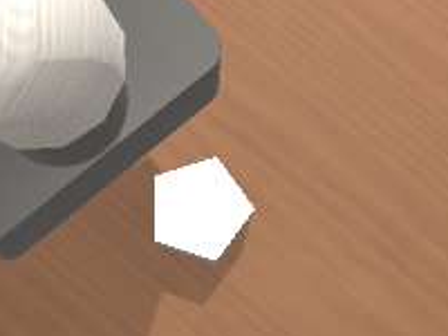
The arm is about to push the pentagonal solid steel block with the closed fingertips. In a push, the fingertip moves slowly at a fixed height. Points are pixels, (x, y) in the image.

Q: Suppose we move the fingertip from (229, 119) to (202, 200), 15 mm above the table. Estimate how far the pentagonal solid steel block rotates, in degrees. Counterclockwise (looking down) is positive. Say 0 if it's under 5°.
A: 0
